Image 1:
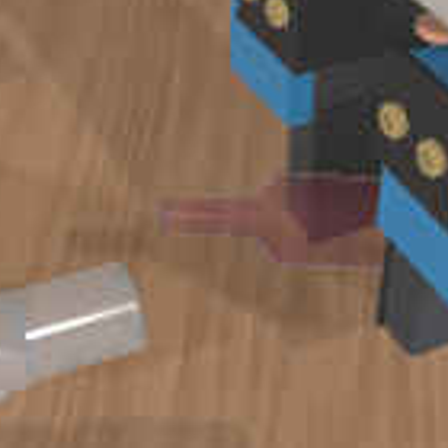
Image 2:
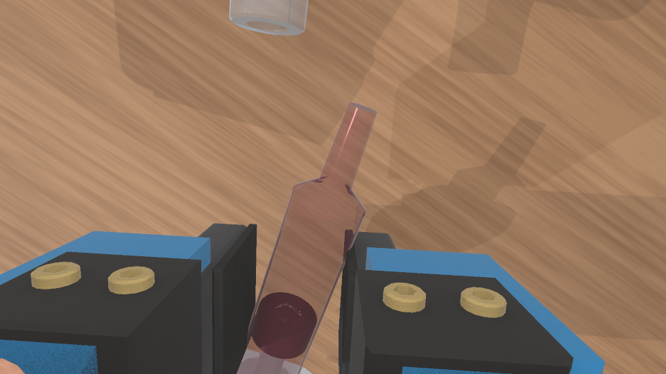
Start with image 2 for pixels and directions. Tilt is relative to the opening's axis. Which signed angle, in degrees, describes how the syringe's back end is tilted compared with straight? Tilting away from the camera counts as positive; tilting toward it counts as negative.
+12°

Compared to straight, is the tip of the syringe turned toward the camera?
Yes

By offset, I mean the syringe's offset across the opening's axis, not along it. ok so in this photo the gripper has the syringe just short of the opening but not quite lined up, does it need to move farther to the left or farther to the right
farther to the left

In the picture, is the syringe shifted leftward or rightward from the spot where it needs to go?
It's shifted rightward.

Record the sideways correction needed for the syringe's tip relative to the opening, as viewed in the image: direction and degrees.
Left, 11°

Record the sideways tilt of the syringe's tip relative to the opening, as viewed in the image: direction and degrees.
Right, 11°

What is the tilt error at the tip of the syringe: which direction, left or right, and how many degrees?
Right, 11°
